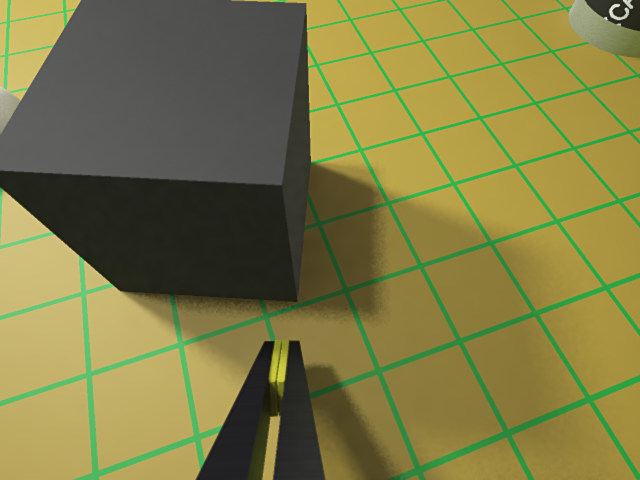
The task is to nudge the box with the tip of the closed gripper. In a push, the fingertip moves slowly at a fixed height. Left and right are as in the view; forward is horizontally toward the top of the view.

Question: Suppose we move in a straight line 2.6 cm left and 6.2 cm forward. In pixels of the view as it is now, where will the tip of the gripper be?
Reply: (222, 195)

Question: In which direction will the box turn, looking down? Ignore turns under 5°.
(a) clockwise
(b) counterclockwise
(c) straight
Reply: b

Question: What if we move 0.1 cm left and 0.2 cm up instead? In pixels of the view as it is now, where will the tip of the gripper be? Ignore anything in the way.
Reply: (279, 354)

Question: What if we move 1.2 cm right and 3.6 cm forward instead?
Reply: (319, 254)

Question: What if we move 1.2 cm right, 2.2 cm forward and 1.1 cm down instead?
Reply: (320, 303)
